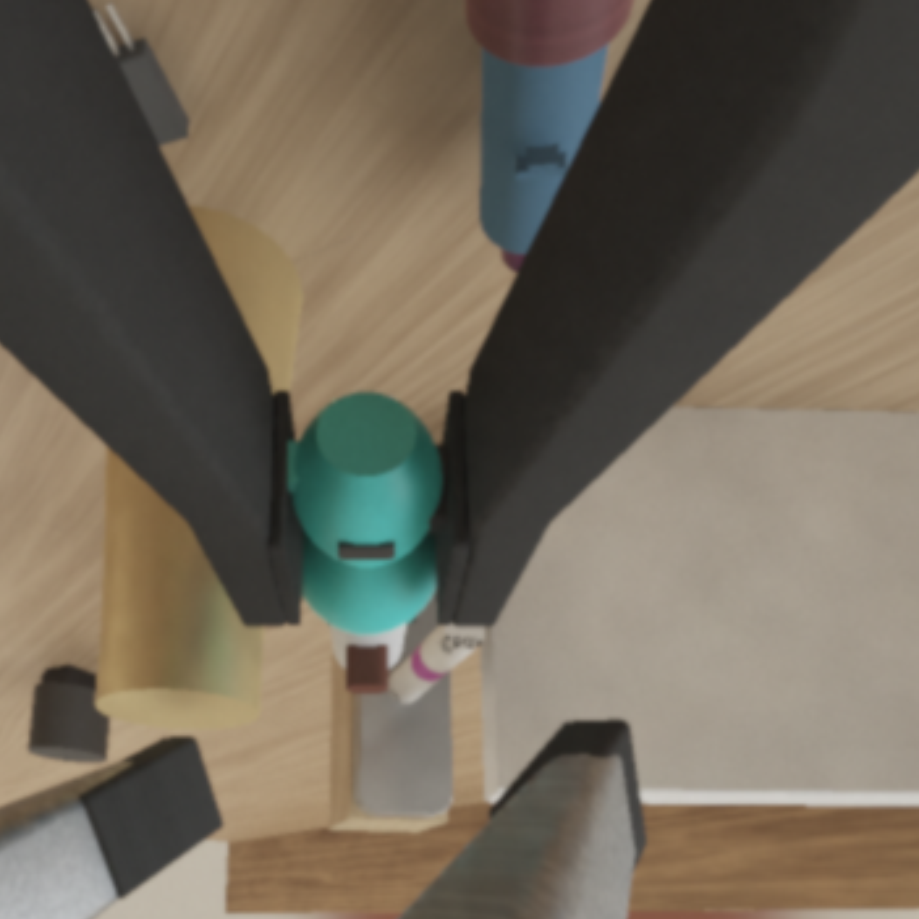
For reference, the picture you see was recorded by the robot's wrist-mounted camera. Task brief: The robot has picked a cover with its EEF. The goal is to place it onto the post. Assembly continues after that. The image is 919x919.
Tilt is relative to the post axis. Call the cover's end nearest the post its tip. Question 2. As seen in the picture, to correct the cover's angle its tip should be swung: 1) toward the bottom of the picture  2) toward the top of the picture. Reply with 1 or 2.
2
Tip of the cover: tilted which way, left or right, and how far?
14.4° to the right
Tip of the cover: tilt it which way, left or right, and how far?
14.4° to the left
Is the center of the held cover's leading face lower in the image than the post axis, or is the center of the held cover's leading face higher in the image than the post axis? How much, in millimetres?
10.0 mm lower
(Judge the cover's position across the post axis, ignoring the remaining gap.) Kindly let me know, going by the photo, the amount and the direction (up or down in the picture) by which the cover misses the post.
Down, 10.0 mm
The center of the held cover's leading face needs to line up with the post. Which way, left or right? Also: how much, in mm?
26.0 mm right
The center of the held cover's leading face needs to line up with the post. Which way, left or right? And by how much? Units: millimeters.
26.0 mm right
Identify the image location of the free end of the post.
[464, 629]
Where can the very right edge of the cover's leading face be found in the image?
[402, 643]
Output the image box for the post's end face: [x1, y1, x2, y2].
[444, 609, 484, 649]
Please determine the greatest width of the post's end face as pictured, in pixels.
43
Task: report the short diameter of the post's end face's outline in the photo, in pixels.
38
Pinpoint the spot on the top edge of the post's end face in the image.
[464, 609]
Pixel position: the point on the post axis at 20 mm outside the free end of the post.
[500, 595]
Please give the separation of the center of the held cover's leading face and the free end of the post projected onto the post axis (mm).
12.6
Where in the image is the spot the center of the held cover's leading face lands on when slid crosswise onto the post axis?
[486, 609]
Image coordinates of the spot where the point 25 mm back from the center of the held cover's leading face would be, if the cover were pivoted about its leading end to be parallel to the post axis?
[403, 596]
